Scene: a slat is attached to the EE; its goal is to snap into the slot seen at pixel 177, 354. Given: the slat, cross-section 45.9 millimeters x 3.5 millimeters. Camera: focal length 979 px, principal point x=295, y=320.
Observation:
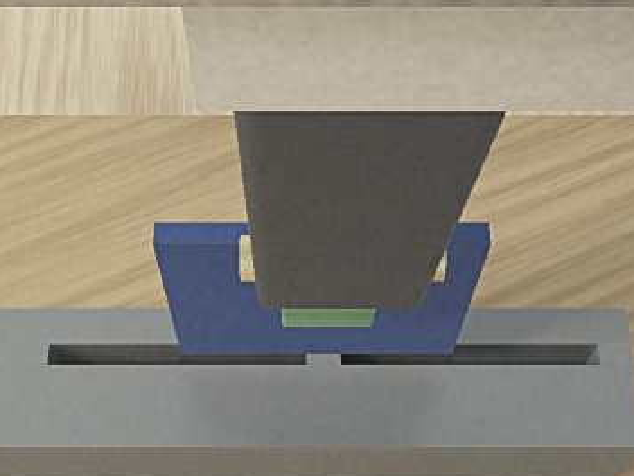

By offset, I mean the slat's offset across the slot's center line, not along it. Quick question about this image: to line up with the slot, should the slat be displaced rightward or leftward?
It should be displaced leftward.

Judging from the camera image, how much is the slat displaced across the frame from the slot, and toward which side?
24.3 mm toward the right

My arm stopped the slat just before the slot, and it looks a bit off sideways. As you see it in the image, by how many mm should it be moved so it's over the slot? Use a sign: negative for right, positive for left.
+24.3 mm

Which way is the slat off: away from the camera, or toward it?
toward

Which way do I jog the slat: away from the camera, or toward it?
away
